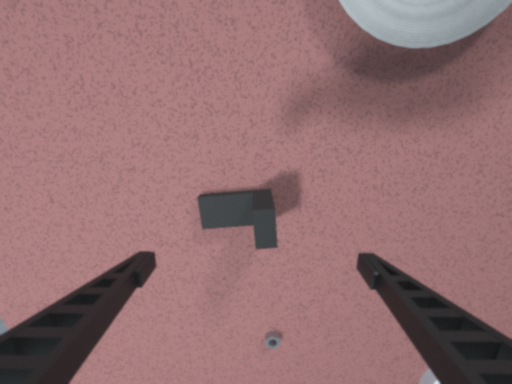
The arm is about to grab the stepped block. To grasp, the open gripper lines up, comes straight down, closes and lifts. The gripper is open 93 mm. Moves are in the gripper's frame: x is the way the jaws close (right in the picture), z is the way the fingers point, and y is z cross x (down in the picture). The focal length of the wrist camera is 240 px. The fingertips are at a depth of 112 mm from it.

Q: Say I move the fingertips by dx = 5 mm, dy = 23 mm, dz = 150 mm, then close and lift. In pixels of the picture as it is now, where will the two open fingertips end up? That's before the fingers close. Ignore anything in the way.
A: [218, 202] and [303, 203]

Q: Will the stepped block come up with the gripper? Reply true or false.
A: true

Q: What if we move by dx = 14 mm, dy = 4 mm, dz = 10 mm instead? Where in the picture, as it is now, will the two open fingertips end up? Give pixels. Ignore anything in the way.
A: [191, 255] and [375, 256]

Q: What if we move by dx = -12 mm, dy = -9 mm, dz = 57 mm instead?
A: [170, 201] and [306, 202]

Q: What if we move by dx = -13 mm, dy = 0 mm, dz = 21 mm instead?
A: [148, 237] and [318, 239]

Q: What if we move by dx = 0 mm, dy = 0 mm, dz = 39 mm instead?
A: [181, 224] and [331, 225]

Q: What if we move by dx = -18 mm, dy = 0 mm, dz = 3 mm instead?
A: [120, 255] and [316, 256]

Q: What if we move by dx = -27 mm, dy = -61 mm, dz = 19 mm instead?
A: [99, 121] and [298, 122]

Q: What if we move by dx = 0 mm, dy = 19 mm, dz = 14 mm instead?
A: [170, 275] and [342, 277]

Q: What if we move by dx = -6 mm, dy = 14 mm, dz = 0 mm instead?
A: [146, 284] and [339, 286]
